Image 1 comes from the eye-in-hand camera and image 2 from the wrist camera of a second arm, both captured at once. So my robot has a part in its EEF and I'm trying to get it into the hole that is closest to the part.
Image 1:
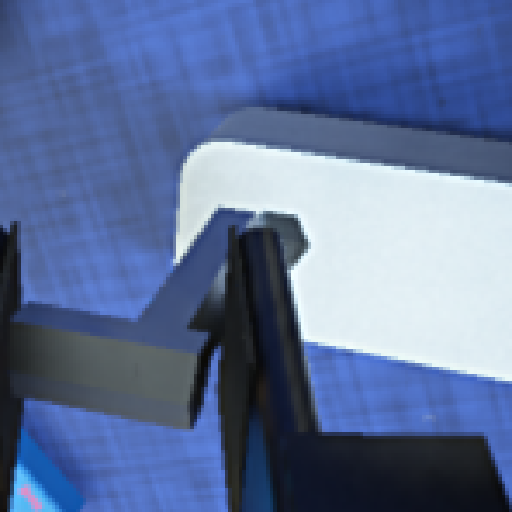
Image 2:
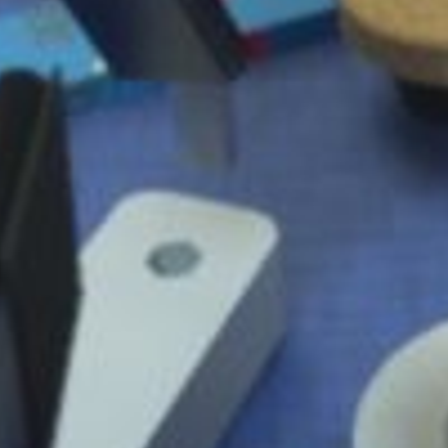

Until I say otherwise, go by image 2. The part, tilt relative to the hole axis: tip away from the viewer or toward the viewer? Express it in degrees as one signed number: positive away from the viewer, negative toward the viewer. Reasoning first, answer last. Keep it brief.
Tip at [209, 163]
10 mm back along its center line: [202, 108]
If it were straight, that would be at [202, 106]
The difference has a component of 2.3 px toward the viewer
At about 4.09 px/mm, that's 2.3 / 4.09 = 0.6 mm
Its rear end leans asin(0.6 / 10) = 3° that way, so its tip points away from the viewer
So: 3

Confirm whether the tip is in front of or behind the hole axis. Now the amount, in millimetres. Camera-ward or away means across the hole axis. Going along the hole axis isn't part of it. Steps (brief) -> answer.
Image 2: tip at [209, 163], hole at [173, 259]
Image 1: tip at [234, 237], hole at [277, 240]
Let g be the gap along the axis, d the offset away from image 2's camera, and s the offset to the right in image 2
s ≈ 7.3 mm
In image 2 it looks 12.9 mm out along the axis: 0.76 g + 0.65 d - 0.01 s = 12.9
In image 1 it looks -4.6 mm across the axis (right is positive): -0.59 d - 0.81 s = -4.6
Solving: g = 19.0 mm, d = -2.2 mm
So: 2.2 mm in front

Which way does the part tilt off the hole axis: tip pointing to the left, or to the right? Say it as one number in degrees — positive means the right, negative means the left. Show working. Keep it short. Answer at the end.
Tip at [209, 163]
10 mm back along its center line: [202, 108]
If it were straight, that would be at [202, 106]
The difference has a component of 0.1 px to the right
At about 7.13 px/mm, that's 0.1 / 7.13 = 0.0 mm
Its rear end leans asin(0.0 / 10) = 0° that way
So: 0

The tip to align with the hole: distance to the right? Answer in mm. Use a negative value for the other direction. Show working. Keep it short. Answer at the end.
Tip at [209, 163], hole at [173, 259]
Gap along the axis ≈ 19.0 mm
Pushed straight in, it lands at [222, 262]
Its miss has a component of 47.7 px to the right
Scale that way ≈ 6.55 px/mm
Offset = 47.7 / 6.55 = 7.3 mm
So: -7.3
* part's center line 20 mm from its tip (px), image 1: [196, 300]
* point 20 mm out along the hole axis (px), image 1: [242, 298]
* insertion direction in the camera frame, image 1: [0.31, -0.38, 0.87]
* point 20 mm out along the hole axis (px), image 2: [157, 155]
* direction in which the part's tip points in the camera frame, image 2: [0.03, 0.77, 0.64]
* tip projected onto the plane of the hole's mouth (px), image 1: [269, 188]
